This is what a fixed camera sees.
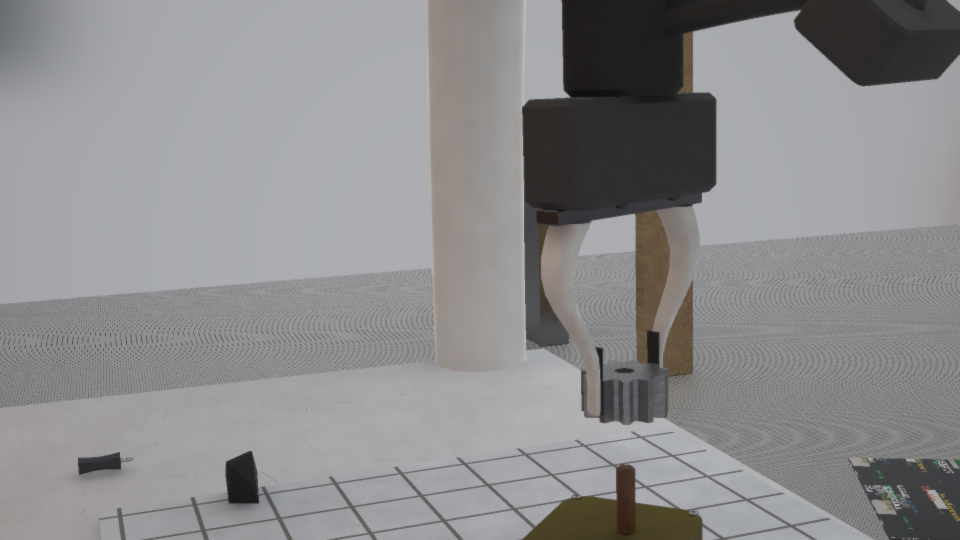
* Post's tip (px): [625, 466]
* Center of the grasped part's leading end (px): [625, 411]
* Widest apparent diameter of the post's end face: 14 px
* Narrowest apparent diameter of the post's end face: 5 px
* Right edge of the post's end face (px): [632, 466]
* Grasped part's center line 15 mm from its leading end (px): [624, 378]
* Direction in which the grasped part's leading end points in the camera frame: [0.03, 0.99, 0.16]
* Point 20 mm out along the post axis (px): [625, 422]
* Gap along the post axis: 24.6 mm
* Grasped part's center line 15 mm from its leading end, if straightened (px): [624, 378]
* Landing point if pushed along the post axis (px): [625, 466]
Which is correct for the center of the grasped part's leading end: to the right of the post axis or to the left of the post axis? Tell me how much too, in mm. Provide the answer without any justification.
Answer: 0.0 mm
